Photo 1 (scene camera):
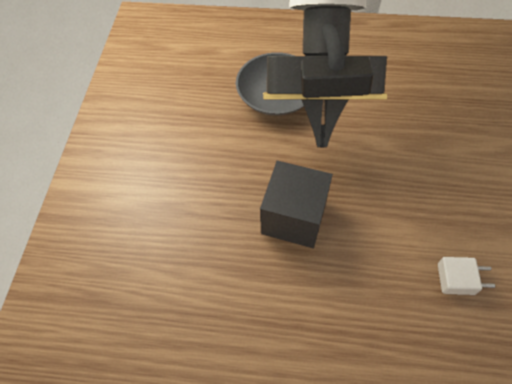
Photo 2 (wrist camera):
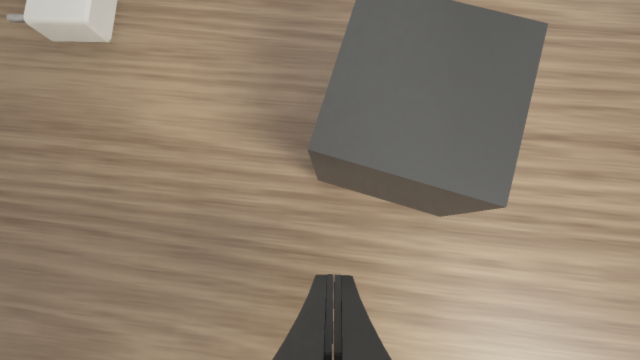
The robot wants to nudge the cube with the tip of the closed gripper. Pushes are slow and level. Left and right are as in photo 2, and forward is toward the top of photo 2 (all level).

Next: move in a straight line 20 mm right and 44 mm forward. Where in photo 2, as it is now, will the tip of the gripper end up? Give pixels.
(392, 149)

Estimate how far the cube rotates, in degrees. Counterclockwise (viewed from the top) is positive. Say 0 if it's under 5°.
0
